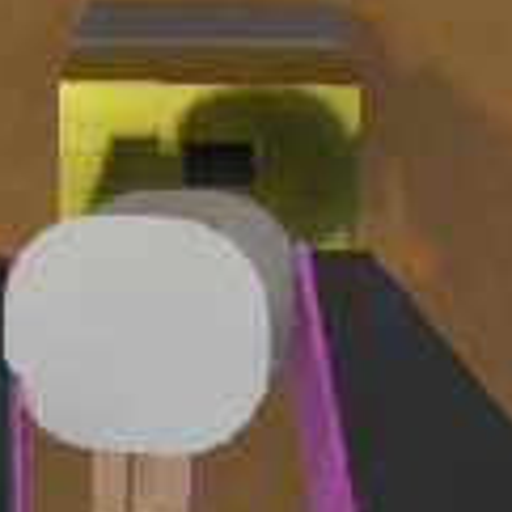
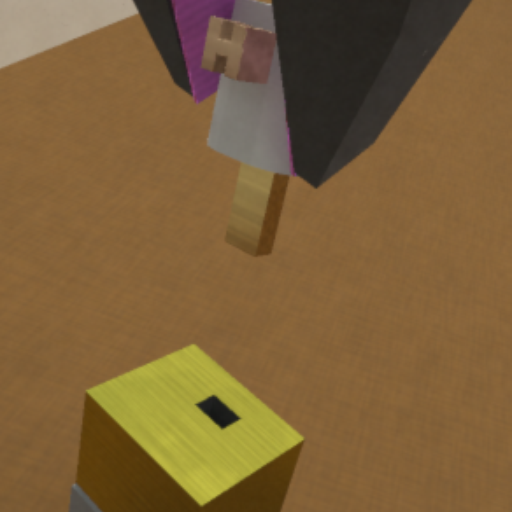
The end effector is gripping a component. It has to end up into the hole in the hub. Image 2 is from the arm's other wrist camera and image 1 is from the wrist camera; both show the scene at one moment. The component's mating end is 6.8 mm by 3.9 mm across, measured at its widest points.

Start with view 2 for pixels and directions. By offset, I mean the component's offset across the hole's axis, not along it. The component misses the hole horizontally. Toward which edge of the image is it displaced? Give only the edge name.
left

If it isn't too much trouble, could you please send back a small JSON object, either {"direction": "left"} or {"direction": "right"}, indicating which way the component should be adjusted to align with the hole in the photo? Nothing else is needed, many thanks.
{"direction": "right"}

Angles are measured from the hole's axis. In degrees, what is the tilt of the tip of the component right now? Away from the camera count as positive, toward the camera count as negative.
-12.4°

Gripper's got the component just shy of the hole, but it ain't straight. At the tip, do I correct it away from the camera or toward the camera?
Away

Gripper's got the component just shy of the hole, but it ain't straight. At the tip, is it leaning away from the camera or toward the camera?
Toward
